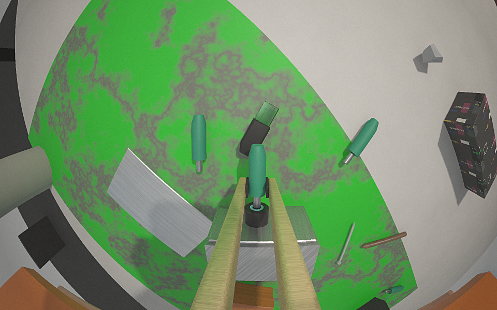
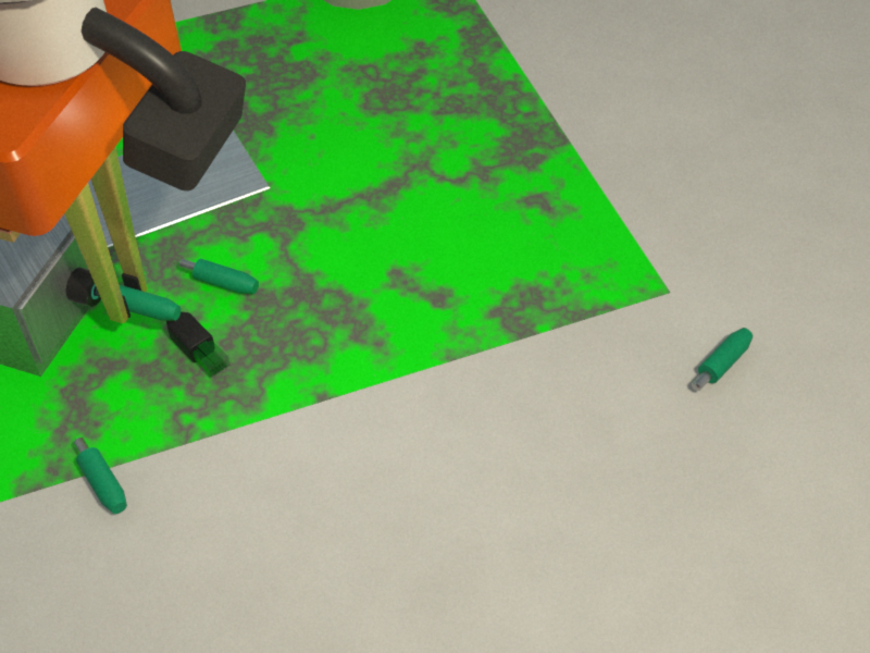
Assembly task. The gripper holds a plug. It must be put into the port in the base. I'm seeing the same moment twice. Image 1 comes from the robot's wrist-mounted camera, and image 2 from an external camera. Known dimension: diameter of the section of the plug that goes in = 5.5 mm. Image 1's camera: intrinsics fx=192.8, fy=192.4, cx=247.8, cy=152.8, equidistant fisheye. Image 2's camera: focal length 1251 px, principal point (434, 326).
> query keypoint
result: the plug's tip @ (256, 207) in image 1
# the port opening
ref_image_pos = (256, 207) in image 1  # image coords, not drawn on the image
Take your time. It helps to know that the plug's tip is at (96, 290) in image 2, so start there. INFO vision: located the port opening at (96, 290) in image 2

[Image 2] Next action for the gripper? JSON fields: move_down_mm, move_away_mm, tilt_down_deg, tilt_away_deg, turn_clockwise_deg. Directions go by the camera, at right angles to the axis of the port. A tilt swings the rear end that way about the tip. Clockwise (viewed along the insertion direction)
{"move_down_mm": -0.1, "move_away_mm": 0.1, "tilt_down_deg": 0, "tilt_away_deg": 0, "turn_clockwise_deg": 0}
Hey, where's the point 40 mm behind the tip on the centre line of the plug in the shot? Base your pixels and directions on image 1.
(257, 153)
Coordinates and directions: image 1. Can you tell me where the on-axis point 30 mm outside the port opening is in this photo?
(257, 168)
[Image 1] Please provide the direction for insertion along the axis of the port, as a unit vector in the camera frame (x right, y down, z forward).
[0.01, 0.97, 0.25]
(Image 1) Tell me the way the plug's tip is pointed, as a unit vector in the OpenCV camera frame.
[0.01, 0.97, 0.26]
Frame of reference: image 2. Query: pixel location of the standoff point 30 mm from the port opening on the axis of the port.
(149, 305)
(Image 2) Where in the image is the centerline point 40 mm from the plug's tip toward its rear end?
(167, 310)
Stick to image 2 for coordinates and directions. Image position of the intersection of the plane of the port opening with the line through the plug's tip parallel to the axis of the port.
(96, 290)
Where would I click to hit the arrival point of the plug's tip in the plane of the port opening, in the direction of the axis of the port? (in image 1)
(256, 207)
